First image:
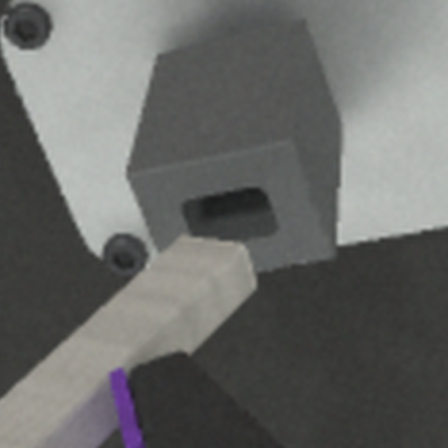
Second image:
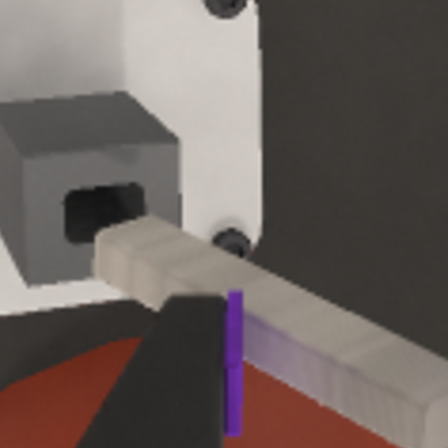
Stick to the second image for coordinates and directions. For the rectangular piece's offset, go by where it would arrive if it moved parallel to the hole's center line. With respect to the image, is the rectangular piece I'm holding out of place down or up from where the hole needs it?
down

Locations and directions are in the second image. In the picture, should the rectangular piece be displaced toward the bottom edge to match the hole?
No

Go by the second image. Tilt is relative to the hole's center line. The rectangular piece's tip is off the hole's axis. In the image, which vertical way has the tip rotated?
Up

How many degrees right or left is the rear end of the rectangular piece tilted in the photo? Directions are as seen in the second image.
26° right.

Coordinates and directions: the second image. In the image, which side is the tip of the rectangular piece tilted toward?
Left

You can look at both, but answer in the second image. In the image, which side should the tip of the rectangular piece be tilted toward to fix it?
Right
